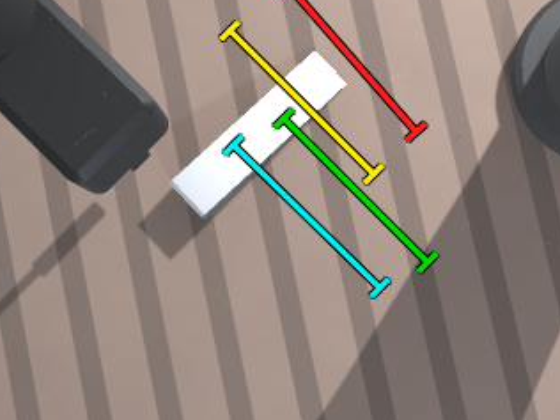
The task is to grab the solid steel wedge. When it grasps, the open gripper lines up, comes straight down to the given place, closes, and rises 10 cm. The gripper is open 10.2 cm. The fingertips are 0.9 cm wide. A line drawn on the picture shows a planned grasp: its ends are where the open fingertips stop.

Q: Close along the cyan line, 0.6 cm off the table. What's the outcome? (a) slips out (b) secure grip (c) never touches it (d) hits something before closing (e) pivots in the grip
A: d
